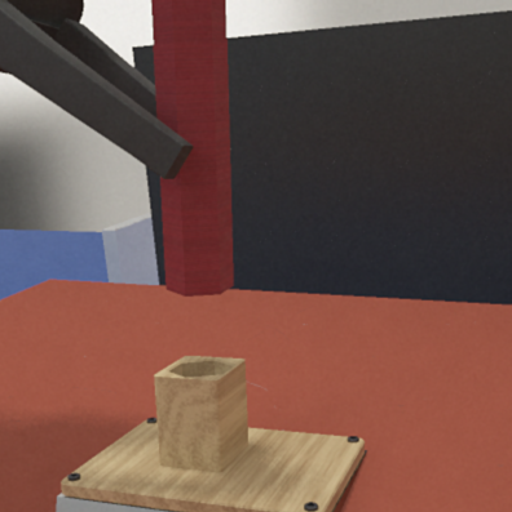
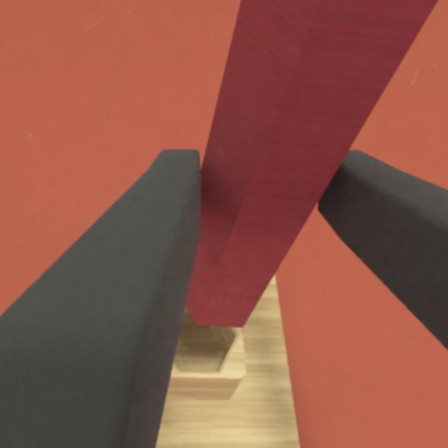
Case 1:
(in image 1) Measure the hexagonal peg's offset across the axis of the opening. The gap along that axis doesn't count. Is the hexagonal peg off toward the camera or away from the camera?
toward the camera
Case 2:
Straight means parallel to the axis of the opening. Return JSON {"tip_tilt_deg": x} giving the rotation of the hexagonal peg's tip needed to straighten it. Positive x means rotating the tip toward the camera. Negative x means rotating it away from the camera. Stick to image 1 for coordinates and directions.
{"tip_tilt_deg": 5.7}
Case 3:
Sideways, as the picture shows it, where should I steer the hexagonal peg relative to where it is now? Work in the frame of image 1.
Further left
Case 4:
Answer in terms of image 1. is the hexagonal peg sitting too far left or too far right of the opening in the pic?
too far right
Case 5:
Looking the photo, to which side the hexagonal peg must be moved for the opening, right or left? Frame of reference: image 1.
Left
